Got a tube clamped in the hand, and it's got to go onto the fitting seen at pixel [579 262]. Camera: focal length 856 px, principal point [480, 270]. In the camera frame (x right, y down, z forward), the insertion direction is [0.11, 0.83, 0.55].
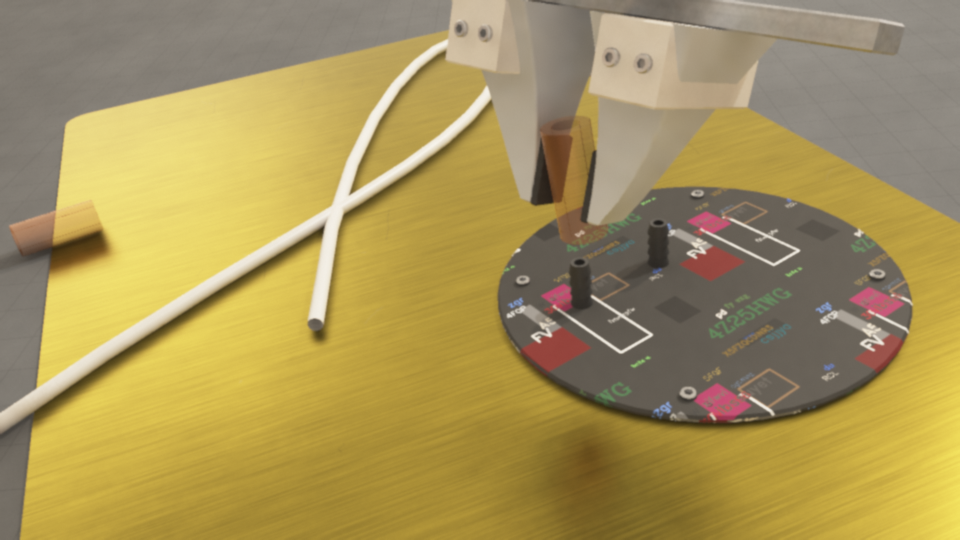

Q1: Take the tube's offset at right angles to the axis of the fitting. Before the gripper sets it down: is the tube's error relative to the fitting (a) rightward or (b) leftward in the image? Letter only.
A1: a

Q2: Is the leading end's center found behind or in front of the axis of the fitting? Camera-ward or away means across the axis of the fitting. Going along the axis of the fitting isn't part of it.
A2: In front

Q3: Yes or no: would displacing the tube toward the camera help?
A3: No

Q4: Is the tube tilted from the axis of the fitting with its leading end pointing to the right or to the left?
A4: Right

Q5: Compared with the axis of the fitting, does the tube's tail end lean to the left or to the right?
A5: Left

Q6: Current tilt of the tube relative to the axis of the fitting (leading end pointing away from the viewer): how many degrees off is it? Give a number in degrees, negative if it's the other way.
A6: -5

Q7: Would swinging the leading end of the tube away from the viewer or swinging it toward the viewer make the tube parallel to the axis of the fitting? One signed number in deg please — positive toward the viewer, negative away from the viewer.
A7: -5

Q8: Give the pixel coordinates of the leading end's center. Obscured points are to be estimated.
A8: [584, 234]

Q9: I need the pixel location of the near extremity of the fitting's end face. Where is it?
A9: [579, 267]

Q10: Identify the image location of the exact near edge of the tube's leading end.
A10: [584, 244]

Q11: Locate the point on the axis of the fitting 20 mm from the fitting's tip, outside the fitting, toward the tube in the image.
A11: [575, 201]

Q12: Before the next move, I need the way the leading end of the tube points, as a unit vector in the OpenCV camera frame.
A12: [0.21, 0.87, 0.45]

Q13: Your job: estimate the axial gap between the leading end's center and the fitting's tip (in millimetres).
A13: 20

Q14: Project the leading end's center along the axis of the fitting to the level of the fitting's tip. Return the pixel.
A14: [587, 296]

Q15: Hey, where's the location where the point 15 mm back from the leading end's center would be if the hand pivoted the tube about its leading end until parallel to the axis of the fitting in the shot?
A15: [581, 182]
